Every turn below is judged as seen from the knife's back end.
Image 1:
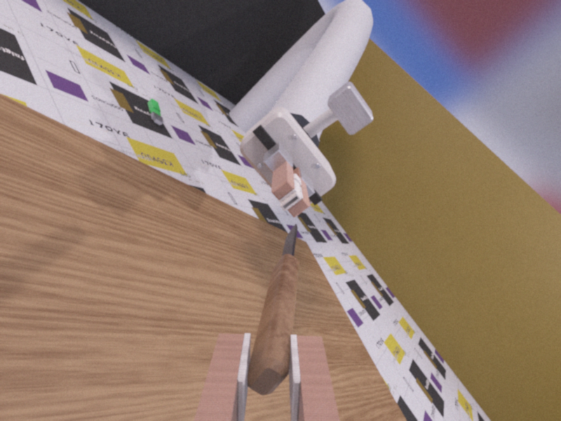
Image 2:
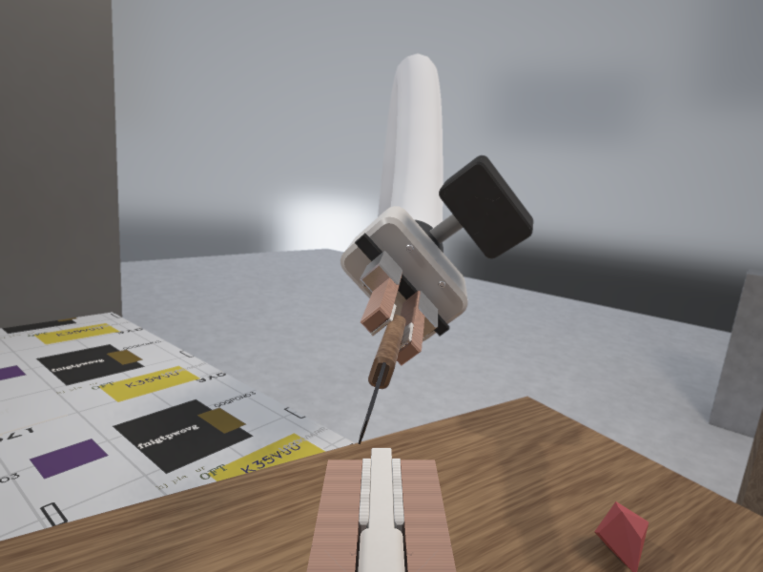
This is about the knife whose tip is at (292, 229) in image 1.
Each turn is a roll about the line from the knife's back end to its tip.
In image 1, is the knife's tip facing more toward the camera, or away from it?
away

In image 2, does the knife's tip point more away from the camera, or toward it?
toward

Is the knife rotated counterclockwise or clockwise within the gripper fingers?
clockwise
